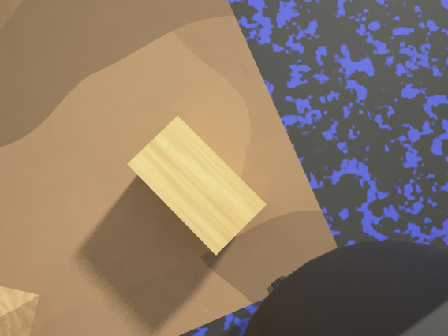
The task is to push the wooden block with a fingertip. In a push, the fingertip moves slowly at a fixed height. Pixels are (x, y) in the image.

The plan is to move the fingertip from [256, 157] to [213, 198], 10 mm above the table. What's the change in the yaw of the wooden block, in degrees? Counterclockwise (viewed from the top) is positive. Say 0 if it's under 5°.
-28
